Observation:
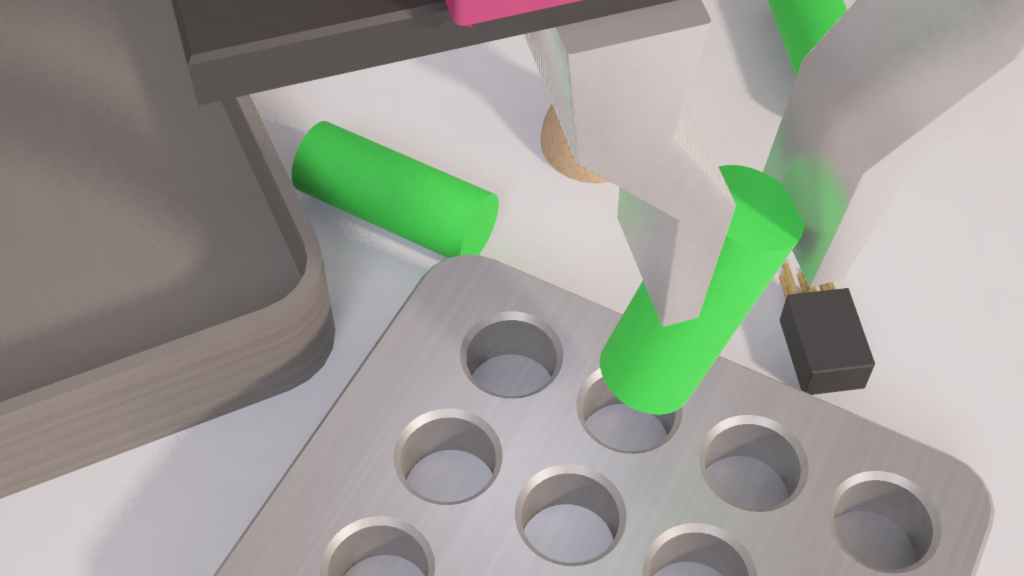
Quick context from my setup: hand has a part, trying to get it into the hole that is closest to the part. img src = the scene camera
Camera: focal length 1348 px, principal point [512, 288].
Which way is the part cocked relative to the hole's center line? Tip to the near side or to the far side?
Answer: near side
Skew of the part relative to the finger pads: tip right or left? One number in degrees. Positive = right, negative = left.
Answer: -17
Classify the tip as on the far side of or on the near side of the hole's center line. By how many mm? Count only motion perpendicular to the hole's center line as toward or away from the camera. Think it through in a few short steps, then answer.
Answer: Tip at [646, 372], hole at [629, 406]
Gap along the axis ≈ 16.0 mm
Pushed straight in, it lands at [637, 426]
Its miss has a component of 18.2 px to the near side
Scale that way ≈ 5.48 px/mm
Offset = 18.2 / 5.48 = 3.3 mm
Answer: 3.3 mm to the near side
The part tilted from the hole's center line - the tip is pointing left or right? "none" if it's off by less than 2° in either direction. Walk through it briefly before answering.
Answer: Tip at [646, 372]
30 mm back along its center line: [728, 243]
If it were straight, that would be at [666, 249]
The difference has a component of 60.6 px right
At about 7.75 px/mm, that's 60.6 / 7.75 = 7.8 mm
Its top leans asin(7.8 / 30) = 15° that way, so its tip points left
Answer: left
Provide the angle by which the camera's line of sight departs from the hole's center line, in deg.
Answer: 31
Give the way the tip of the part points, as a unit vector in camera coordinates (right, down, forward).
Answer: [-0.29, 0.61, 0.74]
